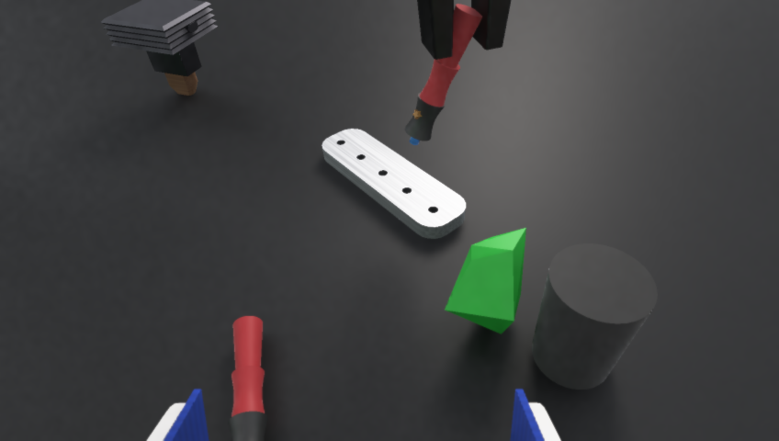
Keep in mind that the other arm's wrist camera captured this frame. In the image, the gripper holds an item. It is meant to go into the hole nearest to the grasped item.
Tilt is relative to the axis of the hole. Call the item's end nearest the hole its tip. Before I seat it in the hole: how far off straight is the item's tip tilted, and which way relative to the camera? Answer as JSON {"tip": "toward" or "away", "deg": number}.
{"tip": "toward", "deg": 5}

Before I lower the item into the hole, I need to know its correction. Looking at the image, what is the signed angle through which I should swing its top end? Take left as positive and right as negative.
21°

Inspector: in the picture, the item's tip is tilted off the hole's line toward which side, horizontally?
Left

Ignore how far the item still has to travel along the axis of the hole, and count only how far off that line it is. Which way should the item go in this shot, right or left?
It should go left.

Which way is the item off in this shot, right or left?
It's off to the right.

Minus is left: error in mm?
3.4 mm
